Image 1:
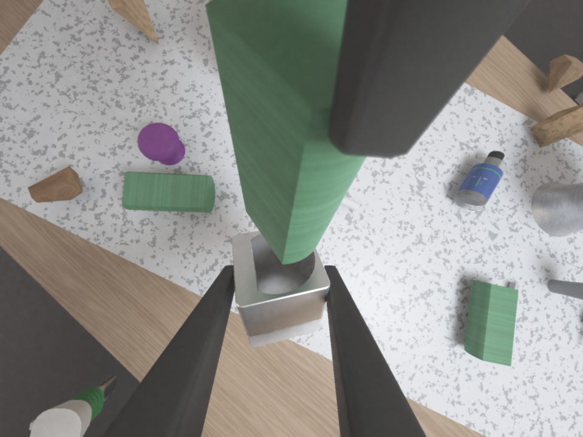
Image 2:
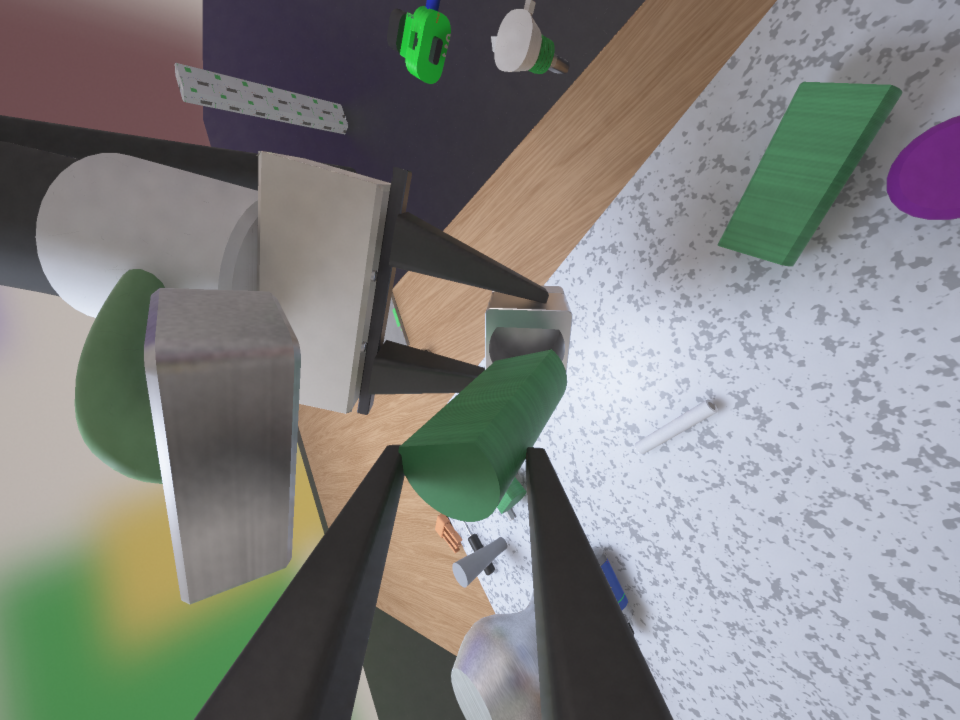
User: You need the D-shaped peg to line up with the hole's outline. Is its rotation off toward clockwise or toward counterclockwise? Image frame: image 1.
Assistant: It's off toward counterclockwise.

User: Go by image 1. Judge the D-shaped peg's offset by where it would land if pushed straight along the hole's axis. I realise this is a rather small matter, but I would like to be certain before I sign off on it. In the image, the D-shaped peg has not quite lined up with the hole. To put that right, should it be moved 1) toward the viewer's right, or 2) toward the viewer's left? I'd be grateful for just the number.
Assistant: 2

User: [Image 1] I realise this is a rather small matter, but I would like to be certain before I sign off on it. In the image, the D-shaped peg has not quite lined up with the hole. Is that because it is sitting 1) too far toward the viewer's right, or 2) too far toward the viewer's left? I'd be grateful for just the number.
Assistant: 1

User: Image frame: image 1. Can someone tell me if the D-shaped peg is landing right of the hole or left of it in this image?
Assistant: It's landing right of it.

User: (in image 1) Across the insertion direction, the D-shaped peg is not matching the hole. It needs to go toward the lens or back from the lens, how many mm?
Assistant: Toward the lens, 1.8 mm.

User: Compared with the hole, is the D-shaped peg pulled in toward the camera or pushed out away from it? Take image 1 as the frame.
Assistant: Pushed out

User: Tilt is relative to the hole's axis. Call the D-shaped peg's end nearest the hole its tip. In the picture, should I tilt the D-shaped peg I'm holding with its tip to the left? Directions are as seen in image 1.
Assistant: No

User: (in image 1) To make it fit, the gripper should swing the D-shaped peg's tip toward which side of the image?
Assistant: Right

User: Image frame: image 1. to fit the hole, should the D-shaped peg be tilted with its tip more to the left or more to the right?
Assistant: right

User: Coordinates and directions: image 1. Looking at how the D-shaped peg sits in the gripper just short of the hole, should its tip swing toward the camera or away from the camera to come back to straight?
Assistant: Its tip should swing 20.4° toward the camera.

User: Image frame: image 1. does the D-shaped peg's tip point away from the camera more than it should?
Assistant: yes
